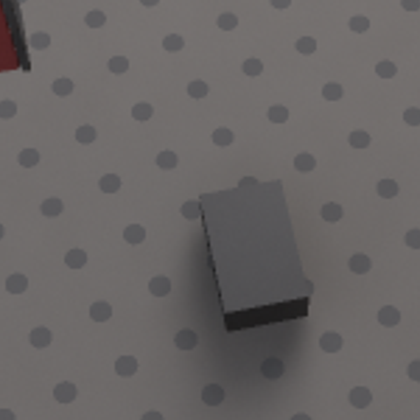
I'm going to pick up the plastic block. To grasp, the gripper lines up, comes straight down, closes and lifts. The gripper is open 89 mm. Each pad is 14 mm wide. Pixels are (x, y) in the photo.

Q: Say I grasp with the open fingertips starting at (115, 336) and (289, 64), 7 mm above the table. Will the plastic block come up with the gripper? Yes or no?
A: No
